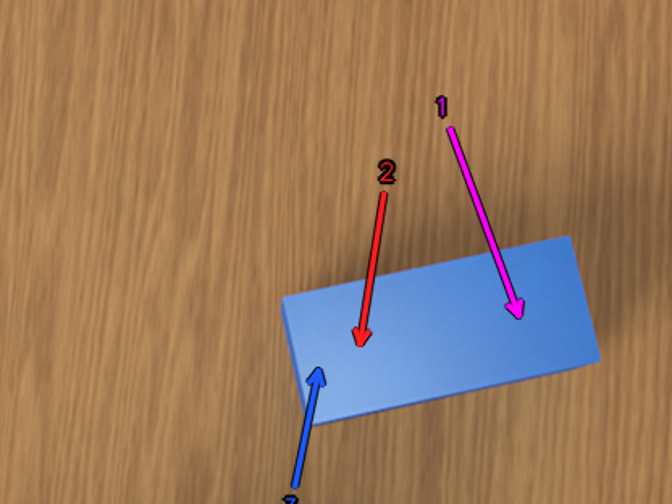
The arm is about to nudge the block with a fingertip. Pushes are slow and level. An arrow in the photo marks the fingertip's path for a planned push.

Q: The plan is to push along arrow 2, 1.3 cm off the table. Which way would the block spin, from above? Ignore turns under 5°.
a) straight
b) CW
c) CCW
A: c
